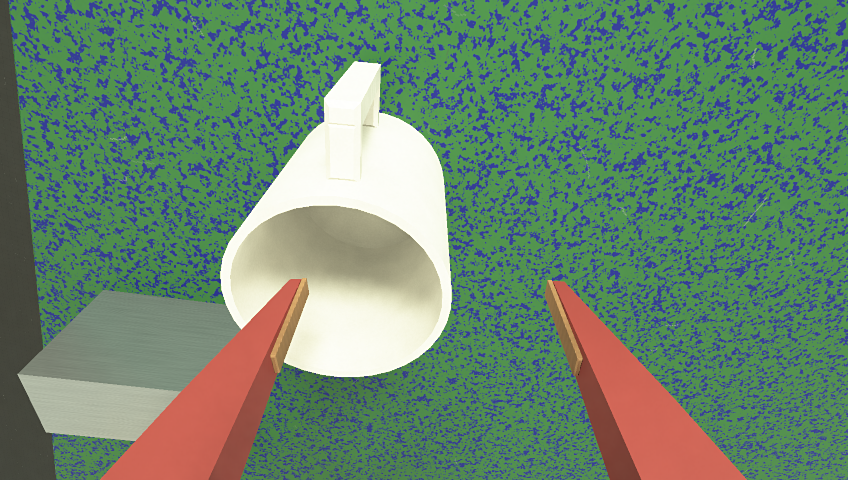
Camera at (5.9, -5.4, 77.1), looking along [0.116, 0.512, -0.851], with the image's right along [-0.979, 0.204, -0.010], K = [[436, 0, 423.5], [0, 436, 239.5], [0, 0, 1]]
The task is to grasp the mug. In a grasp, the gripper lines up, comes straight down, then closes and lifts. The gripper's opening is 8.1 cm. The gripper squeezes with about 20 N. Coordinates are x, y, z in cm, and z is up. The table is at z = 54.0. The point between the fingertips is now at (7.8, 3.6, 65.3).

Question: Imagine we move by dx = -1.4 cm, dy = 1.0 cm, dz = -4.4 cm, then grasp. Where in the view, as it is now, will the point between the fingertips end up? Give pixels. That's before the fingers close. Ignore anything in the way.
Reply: (463, 237)

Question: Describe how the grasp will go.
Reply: It's held firmly, and lifts cleanly.

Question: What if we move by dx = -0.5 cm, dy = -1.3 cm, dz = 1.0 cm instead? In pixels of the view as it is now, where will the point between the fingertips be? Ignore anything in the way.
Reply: (432, 269)

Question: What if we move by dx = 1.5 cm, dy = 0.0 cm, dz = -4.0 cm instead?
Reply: (391, 234)
